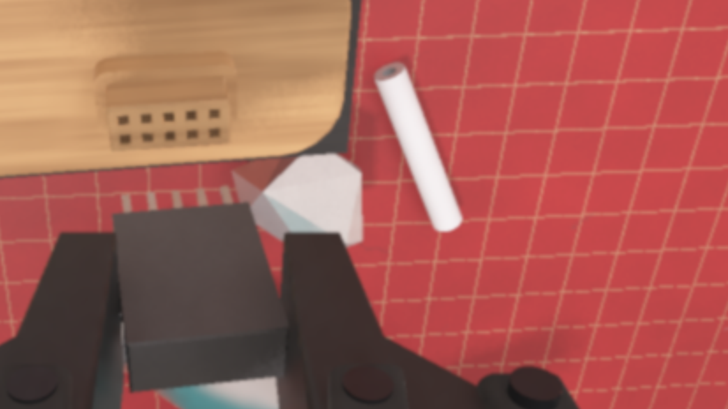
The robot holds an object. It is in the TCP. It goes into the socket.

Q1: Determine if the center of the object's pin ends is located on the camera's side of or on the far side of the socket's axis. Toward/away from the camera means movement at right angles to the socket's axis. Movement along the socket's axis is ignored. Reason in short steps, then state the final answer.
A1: Tip at (175,203), socket at (169,127)
Gap along the axis ≈ 16.3 mm
Pushed straight in, it lands at (168,138)
Its miss has a component of 10.6 px away from the camera
Scale that way ≈ 5.32 px/mm
Offset = 10.6 / 5.32 = 2.0 mm
=> Far side

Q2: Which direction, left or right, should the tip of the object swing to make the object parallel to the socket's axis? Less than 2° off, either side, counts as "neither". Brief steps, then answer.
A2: Tip at (175,203)
30 mm back along its center line: (206,352)
If it were straight, that would be at (191,364)
The difference has a component of 16.0 px right
At about 8.59 px/mm, that's 16.0 / 8.59 = 1.9 mm
Its tail end leans asin(1.9 / 30) = 4° that way, so its tip points left
=> Right

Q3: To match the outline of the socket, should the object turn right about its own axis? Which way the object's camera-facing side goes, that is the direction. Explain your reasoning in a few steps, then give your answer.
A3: Across its tip, its midline runs from (122,207) to (227,199)
Matched to the socket, that would run from (122,209) to (227,197)
So it's rolled about 2° right
=> No

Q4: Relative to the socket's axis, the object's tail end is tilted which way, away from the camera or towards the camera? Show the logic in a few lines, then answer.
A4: If it were straight, the object would be seen about 39° from end-on
It's seen about 36° from end-on
Its tail end leans 39 - 36 = 3° towards the camera, so its tip points away from the camera
=> Towards

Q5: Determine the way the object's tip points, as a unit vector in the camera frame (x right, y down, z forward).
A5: [-0.14, -0.59, 0.80]
